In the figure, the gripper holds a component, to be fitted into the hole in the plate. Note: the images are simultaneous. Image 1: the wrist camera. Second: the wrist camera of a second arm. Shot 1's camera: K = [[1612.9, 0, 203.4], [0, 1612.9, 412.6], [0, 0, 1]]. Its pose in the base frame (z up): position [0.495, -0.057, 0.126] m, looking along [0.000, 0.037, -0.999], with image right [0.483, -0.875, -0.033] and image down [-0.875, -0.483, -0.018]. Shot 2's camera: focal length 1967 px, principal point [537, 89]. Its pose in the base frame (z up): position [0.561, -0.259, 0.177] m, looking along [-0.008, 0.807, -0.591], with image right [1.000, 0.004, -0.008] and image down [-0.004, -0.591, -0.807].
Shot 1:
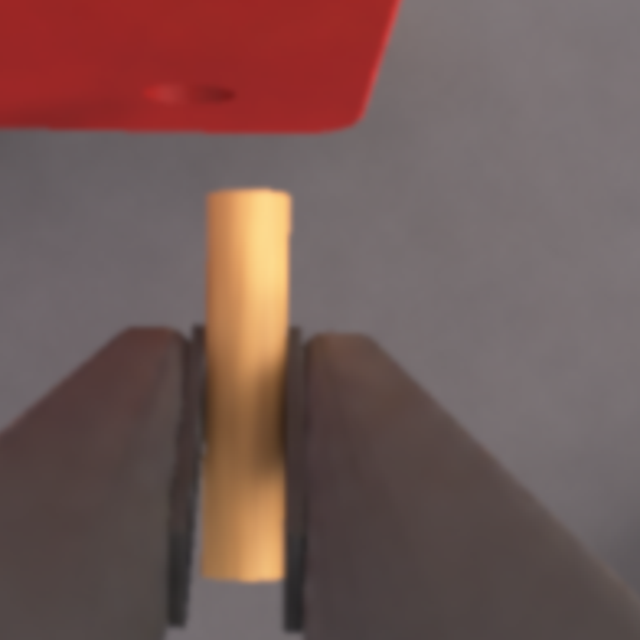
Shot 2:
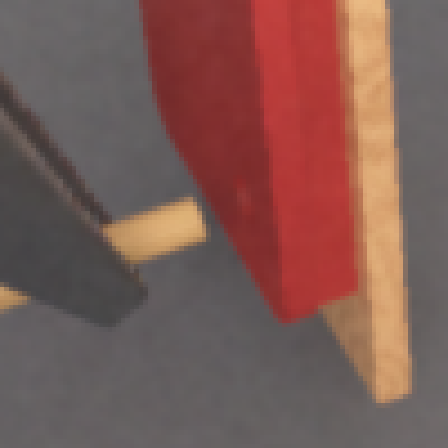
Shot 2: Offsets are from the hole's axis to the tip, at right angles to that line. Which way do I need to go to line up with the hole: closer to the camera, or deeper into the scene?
Deeper into the scene.
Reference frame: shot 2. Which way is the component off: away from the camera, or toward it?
toward
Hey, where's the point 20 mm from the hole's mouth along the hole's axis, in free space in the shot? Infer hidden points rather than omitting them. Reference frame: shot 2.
[110, 240]
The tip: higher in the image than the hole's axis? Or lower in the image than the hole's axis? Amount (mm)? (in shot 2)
lower, 1 mm
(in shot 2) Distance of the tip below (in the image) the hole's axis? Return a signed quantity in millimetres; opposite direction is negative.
+1
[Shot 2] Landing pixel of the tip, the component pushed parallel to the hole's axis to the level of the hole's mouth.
[254, 200]
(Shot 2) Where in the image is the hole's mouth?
[244, 198]
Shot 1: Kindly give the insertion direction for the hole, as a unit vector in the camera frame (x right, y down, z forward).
[0.03, -1.00, 0.02]
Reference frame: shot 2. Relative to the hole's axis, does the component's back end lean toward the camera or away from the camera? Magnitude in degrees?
0 degrees
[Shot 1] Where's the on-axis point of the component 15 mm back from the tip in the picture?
[244, 387]
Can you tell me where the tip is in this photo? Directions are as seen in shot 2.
[196, 218]
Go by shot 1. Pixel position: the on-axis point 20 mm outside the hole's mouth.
[182, 341]
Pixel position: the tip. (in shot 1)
[248, 195]
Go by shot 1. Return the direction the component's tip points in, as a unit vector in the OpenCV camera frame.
[0.02, -1.00, 0.00]
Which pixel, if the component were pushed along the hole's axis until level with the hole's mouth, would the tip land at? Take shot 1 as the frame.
[251, 86]
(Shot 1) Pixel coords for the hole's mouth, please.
[189, 94]
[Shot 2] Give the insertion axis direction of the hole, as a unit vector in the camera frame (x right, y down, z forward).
[0.89, -0.28, 0.36]
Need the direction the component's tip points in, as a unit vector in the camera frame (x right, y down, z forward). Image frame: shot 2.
[0.88, -0.30, 0.36]
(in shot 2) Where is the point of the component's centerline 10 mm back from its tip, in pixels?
[128, 242]
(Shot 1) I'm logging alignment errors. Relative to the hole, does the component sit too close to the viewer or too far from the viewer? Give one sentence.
It sits too close to the viewer.
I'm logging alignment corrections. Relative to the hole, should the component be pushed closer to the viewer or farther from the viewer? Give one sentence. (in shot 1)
It should be pushed farther from the viewer.
